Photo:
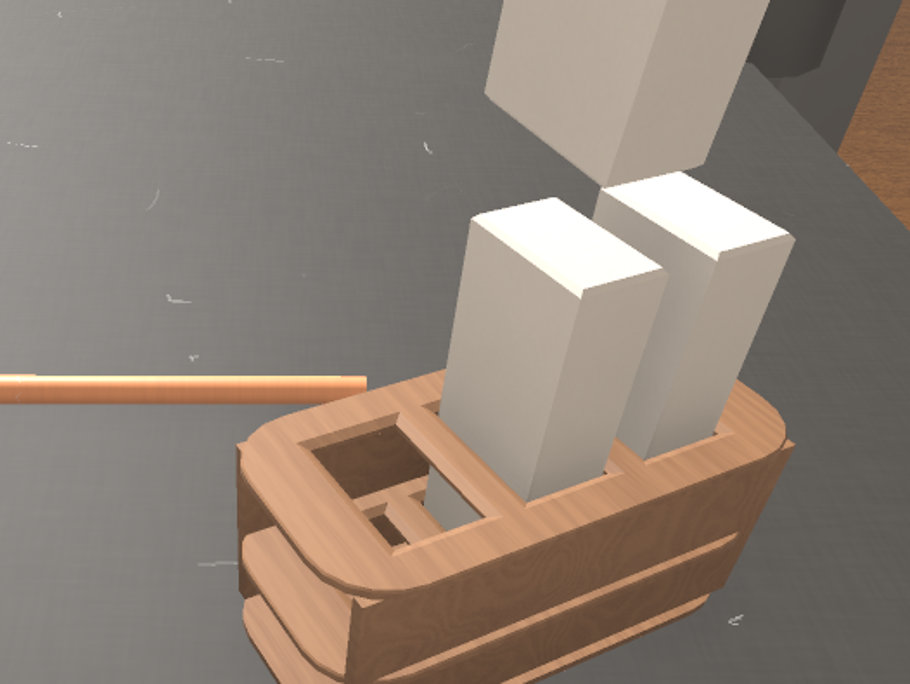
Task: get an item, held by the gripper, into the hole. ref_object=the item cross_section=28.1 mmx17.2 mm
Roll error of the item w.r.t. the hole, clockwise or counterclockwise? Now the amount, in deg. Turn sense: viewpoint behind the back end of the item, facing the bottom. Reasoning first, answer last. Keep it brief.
Across its bottom, its midline runs from x=533, y=93 to x=649, y=178
Matched to the hole, that would run from x=533, y=93 to x=649, y=178
So it's rolled about 0°
=> 0°

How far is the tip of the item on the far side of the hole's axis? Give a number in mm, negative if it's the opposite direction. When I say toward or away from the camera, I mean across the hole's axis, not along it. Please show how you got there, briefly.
Bottom at x=588, y=133, hole at x=395, y=478
Gap along the axis ≈ 55.7 mm
Pushed straight in, it lands at x=512, y=449
Its miss has a component of 48.0 px to the far side
Scale that way ≈ 3.44 px/mm
Offset = 48.0 / 3.44 = 14.0 mm
=> 14.0

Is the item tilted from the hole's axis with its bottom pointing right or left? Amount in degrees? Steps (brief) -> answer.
Bottom at x=588, y=133
10 mm back along its center line: x=611, y=58
If it were straight, that would be at x=607, y=55
The difference has a component of 4.2 px right
At about 7.62 px/mm, that's 4.2 / 7.62 = 0.6 mm
Its back end leans asin(0.6 / 10) = 3° that way, so its bottom points left
=> 3° left

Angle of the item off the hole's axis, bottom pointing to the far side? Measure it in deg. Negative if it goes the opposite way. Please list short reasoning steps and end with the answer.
Bottom at x=588, y=133
10 mm back along its center line: x=611, y=58
If it were straight, that would be at x=607, y=55
The difference has a component of 1.7 px to the near side
At about 2.48 px/mm, that's 1.7 / 2.48 = 0.7 mm
Its back end leans asin(0.7 / 10) = 4° that way, so its bottom points to the far side
=> 4

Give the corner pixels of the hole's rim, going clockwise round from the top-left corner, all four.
x=310, y=446, x=396, y=420, x=486, y=513, x=395, y=545
